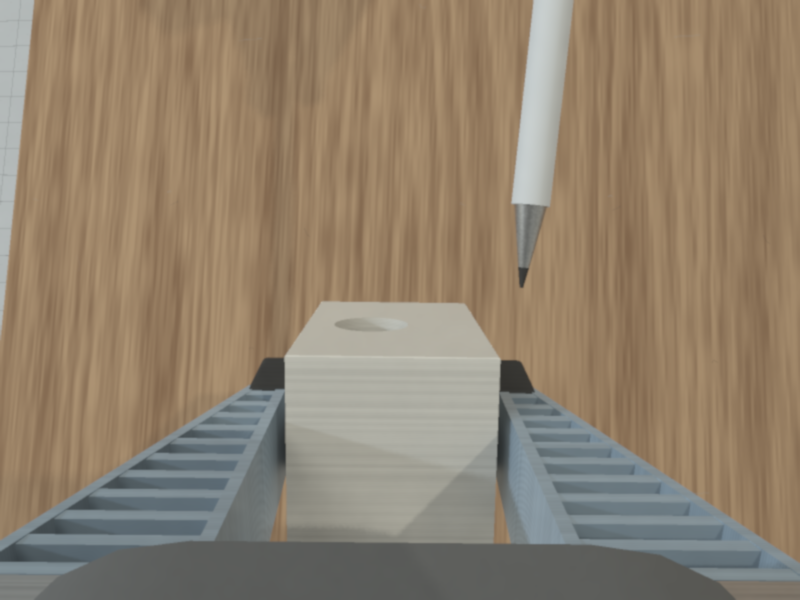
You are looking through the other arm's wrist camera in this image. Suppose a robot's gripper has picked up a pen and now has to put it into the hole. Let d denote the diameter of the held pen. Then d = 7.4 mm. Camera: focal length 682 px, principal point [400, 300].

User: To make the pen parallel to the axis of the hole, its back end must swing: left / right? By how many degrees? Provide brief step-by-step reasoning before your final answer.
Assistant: Leading end at [521, 287]
30 mm back along its center line: [538, 133]
If it were straight, that would be at [527, 131]
The difference has a component of 11.9 px right
At about 5.29 px/mm, that's 11.9 / 5.29 = 2.2 mm
Its back end leans asin(2.2 / 30) = 4° that way, so its leading end points left
Answer: Left, 4 deg
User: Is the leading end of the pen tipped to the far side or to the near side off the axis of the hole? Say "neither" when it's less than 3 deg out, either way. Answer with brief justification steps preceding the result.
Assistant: If it were straight, the pen would be seen about 82° from end-on
It's seen about 86° from end-on
Its back end leans 86 - 82 = 4° to the far side, so its leading end points to the near side
Answer: Near side
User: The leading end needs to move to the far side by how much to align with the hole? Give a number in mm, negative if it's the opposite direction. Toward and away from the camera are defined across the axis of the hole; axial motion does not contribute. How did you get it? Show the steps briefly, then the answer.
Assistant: Leading end at [521, 287], hole at [371, 324]
Gap along the axis ≈ 6.2 mm
Pushed straight in, it lands at [520, 318]
Its miss has a component of 9.6 px to the far side
Scale that way ≈ 0.95 px/mm
Offset = 9.6 / 0.95 = 10.1 mm
Answer: -10.1
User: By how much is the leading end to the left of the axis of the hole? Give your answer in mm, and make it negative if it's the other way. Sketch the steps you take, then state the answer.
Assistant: Leading end at [521, 287], hole at [371, 324]
Gap along the axis ≈ 6.2 mm
Pushed straight in, it lands at [520, 318]
Its miss has a component of 148.4 px right
Scale that way ≈ 5.21 px/mm
Offset = 148.4 / 5.21 = 28.5 mm
Answer: -28.5
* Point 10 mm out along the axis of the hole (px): [371, 270]
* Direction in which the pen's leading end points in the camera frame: [-0.09, 0.99, 0.10]
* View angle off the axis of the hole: 79 deg
